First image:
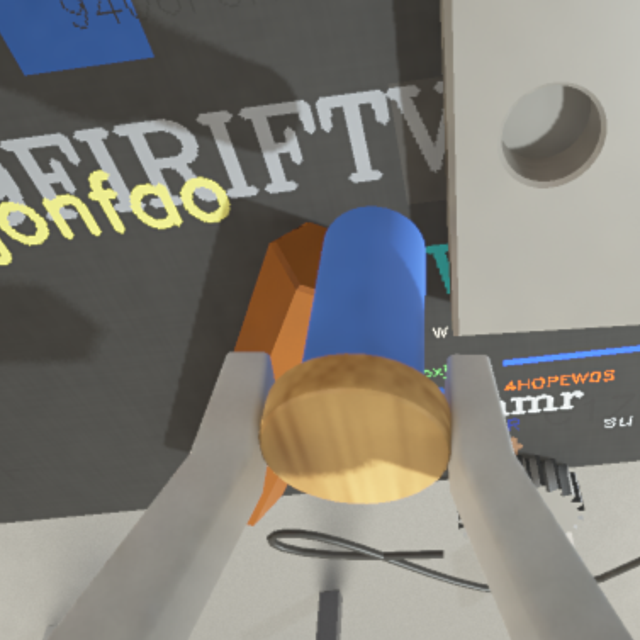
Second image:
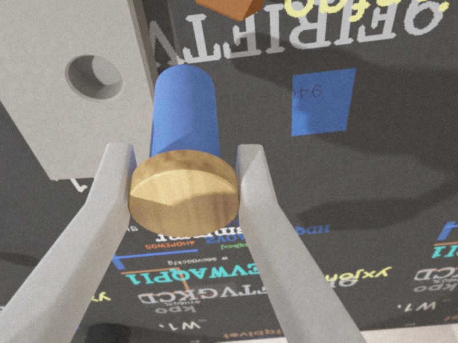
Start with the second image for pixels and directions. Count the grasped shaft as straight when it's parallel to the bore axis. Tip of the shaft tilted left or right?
Left
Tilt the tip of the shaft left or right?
Right
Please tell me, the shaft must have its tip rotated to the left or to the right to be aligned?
To the right.
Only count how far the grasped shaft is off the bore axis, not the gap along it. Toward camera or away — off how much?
25.0 mm toward the camera.
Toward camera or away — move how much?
25.0 mm away from the camera.
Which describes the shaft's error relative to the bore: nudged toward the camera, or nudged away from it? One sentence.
It's nudged toward the camera.
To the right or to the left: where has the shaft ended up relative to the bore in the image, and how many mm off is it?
To the right, 34.8 mm
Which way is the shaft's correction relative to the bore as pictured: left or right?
Left
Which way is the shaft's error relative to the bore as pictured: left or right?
Right
